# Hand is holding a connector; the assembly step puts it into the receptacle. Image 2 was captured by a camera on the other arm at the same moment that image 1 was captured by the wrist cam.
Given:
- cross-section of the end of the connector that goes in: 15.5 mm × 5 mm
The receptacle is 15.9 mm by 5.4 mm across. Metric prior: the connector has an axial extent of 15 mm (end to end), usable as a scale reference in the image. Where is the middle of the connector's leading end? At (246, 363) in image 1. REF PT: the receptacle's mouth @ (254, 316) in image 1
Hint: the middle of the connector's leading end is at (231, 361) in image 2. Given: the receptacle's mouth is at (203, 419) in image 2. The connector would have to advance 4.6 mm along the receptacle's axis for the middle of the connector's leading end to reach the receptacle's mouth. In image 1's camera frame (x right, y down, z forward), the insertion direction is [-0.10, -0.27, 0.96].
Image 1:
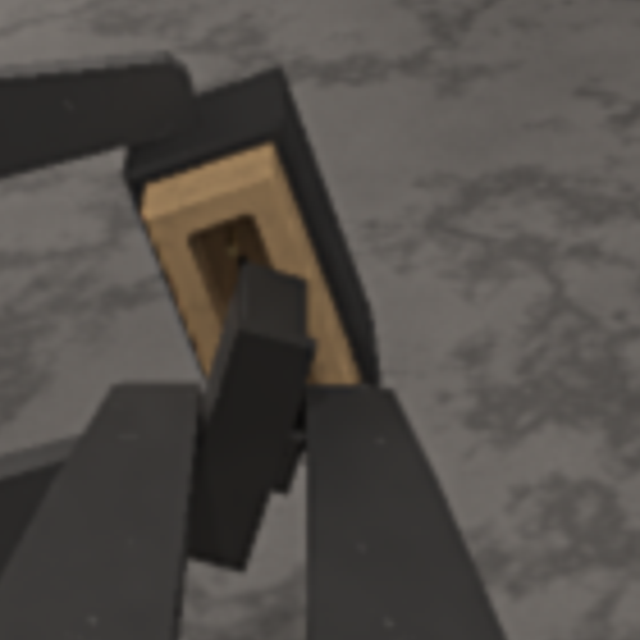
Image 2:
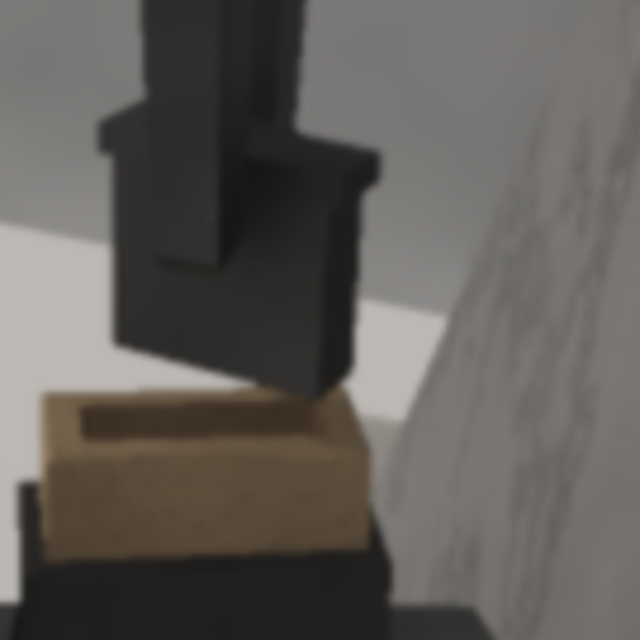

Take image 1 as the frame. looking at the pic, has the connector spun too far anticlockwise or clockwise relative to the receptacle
clockwise
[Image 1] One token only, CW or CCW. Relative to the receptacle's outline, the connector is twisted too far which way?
CW
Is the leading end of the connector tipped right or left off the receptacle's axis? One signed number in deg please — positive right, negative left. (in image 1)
1
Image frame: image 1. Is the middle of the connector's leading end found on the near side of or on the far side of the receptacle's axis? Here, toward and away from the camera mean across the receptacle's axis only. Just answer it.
far side
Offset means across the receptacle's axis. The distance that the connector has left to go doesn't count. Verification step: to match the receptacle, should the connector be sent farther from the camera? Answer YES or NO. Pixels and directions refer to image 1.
NO
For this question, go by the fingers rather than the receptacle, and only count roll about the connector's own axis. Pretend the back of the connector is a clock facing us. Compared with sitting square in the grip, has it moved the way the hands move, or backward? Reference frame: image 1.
It has moved the way the hands move, 15°.
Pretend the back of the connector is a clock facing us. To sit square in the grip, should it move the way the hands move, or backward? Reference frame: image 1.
It should move backward, 15°.
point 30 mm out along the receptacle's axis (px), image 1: (253, 497)
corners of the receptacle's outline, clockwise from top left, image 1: (183, 234), (252, 211), (323, 395), (256, 418)
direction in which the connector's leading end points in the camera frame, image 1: [-0.08, -0.27, 0.96]
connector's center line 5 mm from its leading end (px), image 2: (233, 289)
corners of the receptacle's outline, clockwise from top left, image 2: (78, 405), (317, 398), (329, 434), (82, 441)
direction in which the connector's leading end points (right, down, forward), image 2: [-0.05, 0.92, 0.39]
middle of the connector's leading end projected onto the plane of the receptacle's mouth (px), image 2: (229, 426)
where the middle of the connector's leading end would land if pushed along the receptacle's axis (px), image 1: (247, 339)
